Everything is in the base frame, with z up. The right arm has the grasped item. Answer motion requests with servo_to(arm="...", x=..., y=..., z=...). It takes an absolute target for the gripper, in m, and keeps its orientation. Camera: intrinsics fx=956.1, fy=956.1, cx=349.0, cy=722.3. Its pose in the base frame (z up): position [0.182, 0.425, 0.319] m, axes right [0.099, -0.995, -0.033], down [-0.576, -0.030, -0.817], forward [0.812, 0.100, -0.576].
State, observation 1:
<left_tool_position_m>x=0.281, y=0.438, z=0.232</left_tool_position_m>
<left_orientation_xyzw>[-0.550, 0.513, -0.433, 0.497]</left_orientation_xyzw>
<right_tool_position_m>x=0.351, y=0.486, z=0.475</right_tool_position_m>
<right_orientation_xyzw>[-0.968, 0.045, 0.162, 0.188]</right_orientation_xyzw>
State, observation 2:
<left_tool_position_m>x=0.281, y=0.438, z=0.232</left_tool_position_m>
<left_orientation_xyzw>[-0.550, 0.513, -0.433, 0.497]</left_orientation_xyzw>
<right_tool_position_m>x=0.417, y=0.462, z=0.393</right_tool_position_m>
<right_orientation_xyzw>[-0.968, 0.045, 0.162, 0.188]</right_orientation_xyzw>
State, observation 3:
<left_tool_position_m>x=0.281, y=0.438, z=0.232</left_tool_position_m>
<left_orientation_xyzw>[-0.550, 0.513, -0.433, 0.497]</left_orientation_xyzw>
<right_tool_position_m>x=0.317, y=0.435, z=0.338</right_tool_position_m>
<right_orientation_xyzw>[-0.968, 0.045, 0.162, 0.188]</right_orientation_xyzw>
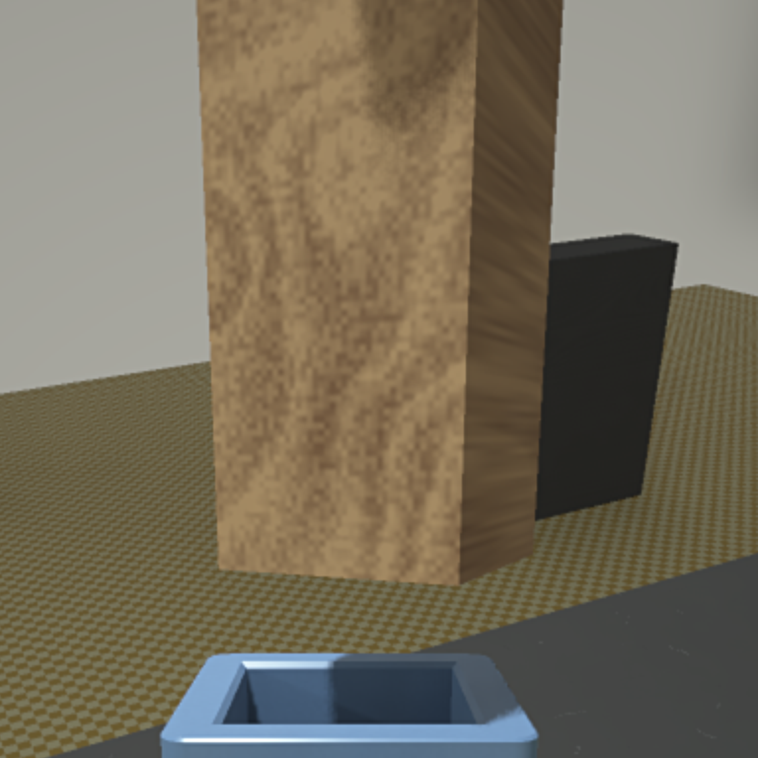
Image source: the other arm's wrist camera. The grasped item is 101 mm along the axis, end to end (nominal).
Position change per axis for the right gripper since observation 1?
x=-0.034, y=-0.051, z=-0.137

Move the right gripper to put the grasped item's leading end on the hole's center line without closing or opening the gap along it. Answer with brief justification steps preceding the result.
Now at x=0.317, y=0.435, z=0.338
Move by x=0.000, y=0.005, z=0.000
x: 0.317 + 0.000 = 0.317
y: 0.435 + 0.005 = 0.440
z: 0.338 + 0.000 = 0.338
Answer: servo_to(arm="right", x=0.317, y=0.440, z=0.338)
